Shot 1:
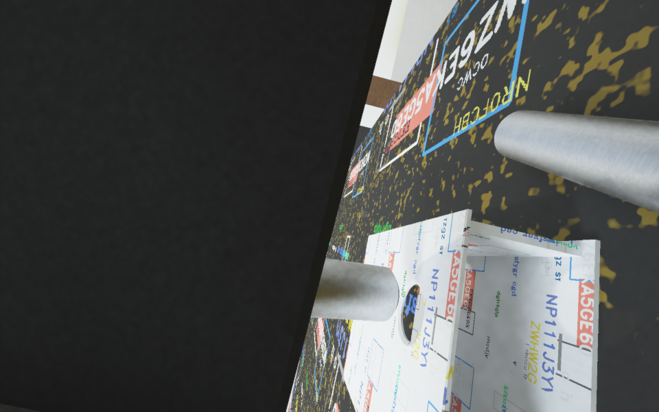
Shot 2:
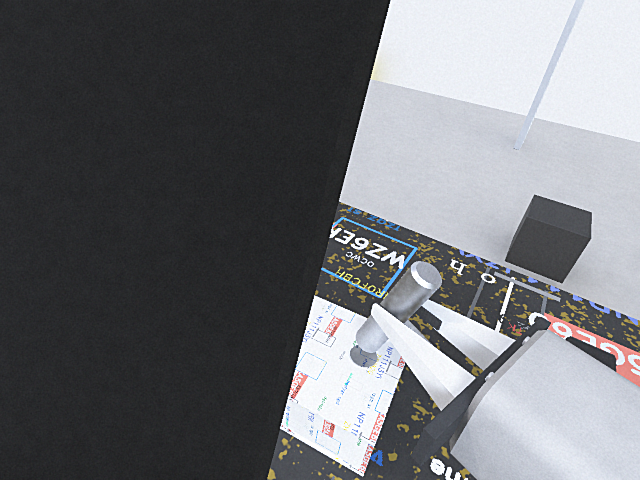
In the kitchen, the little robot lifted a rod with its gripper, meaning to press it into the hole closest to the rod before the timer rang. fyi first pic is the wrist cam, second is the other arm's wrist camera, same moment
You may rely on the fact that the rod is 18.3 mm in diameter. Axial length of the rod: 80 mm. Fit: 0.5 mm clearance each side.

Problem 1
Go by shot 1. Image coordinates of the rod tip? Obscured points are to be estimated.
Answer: (386, 293)
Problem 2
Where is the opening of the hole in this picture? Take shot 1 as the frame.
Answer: (409, 311)
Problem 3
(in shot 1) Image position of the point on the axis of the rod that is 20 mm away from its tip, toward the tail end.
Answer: (335, 288)
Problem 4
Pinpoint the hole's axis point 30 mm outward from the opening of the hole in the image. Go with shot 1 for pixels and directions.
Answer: (325, 293)
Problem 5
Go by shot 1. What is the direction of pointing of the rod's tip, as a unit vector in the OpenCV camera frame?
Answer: [0.91, 0.20, 0.36]
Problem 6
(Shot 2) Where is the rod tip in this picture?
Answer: (366, 341)
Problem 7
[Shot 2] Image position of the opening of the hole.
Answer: (363, 354)
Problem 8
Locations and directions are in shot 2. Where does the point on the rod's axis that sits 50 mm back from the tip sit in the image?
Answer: (401, 302)
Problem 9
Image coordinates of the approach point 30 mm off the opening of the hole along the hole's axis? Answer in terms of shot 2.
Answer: (371, 324)
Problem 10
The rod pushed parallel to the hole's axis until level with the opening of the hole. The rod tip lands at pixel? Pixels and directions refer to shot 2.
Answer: (364, 349)
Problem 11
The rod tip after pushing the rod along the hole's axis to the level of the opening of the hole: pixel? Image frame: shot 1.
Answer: (410, 298)
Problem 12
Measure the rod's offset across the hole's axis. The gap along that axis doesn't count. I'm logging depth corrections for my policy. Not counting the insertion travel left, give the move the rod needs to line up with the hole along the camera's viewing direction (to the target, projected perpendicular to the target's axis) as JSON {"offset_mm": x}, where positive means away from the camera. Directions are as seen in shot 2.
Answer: {"offset_mm": -4.3}
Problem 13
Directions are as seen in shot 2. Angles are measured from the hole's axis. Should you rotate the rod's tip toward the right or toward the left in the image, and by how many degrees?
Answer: Toward the right, 16°
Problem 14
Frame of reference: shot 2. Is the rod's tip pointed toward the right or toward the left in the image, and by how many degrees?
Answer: Toward the left, 16°
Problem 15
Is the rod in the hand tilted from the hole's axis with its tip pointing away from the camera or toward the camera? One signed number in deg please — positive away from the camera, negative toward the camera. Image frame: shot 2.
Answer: +7
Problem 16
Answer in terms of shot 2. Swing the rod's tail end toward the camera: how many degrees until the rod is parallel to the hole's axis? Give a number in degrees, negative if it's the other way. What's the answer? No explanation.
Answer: -7
